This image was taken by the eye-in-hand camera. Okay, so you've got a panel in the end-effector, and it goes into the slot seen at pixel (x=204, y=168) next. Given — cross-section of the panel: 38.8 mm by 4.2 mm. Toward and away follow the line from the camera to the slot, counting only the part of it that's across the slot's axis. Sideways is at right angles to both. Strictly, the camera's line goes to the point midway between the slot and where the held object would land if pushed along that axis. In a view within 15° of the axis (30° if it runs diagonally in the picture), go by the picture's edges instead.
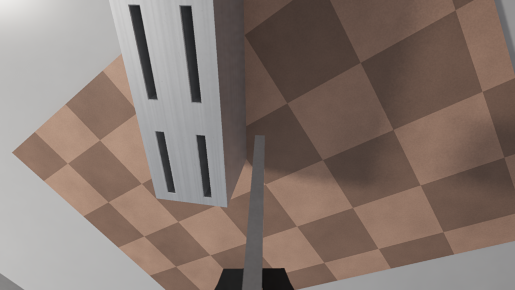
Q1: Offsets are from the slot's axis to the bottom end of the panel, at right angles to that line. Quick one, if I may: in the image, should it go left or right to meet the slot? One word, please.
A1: left
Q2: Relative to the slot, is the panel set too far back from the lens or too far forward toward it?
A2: Too far forward toward the lens, 19 mm.
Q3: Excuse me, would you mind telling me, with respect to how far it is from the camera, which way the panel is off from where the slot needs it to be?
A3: Too near the camera
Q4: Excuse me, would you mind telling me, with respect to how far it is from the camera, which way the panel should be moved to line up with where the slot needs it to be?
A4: Farther from the camera
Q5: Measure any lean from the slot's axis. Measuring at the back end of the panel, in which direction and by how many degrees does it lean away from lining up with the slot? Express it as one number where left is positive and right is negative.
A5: -8°
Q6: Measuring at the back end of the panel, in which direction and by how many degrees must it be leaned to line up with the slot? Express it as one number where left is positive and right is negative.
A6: +8°
